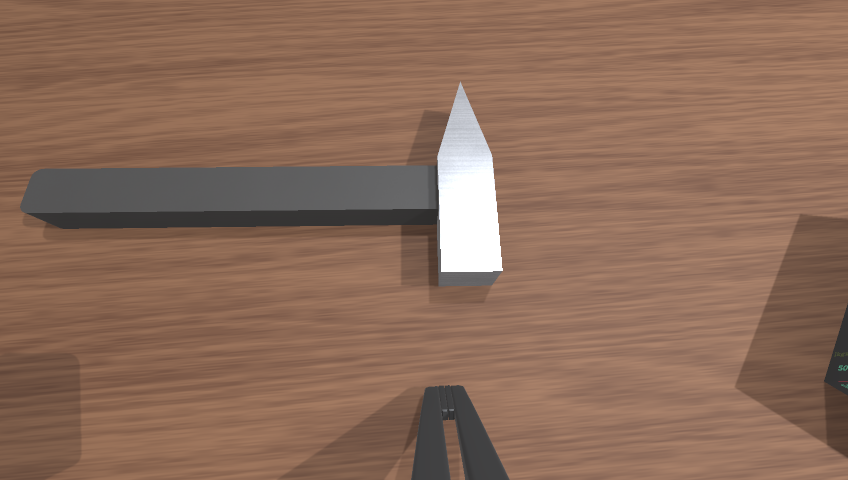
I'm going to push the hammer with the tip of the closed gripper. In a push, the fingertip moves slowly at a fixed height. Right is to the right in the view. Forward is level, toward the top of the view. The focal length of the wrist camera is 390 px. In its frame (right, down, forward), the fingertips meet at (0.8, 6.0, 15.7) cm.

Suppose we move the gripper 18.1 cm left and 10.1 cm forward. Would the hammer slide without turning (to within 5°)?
No.
